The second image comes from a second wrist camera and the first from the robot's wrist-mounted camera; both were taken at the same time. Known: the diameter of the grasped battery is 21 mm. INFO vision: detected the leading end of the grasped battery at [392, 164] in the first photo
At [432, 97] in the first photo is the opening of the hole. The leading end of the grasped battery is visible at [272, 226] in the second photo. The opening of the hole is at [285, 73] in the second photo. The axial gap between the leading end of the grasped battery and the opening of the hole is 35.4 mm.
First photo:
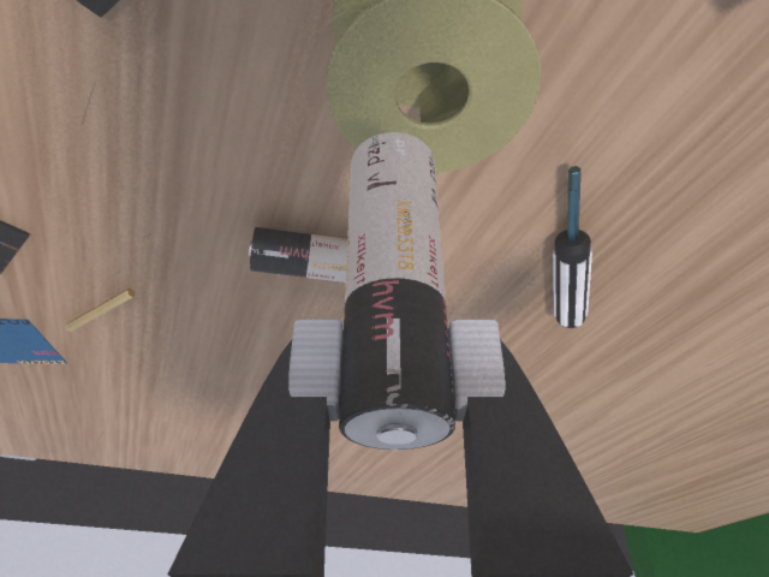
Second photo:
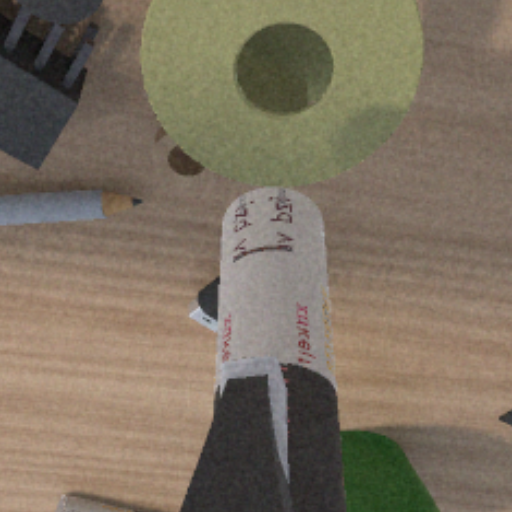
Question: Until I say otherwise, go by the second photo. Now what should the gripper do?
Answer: Shift the grasped battery 3.6 mm to the right and 12.8 mm nearer to the camera. Then slide it straight in.
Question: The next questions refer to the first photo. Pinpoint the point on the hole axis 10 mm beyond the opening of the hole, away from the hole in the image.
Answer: [434, 118]
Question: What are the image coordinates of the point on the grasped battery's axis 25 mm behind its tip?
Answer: [394, 240]
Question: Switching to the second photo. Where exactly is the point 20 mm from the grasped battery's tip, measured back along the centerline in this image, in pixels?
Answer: [273, 298]
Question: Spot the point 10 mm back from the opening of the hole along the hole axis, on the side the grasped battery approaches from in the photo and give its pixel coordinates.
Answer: [286, 99]
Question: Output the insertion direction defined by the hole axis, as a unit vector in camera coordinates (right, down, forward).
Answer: [0.00, -0.81, 0.59]
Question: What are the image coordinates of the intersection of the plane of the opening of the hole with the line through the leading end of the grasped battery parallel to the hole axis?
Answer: [271, 125]
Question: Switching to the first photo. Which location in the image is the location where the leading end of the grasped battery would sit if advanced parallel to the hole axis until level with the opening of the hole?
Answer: [391, 81]
